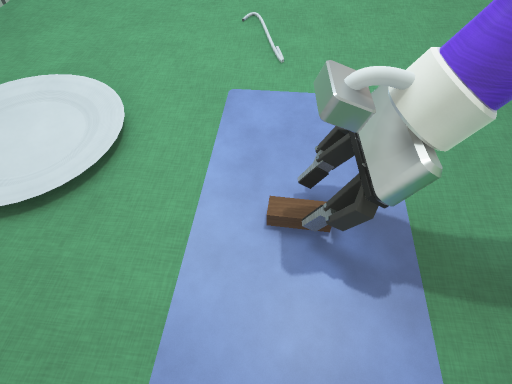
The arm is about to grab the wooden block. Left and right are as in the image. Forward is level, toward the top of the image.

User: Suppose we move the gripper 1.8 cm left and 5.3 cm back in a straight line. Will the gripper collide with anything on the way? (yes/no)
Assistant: yes
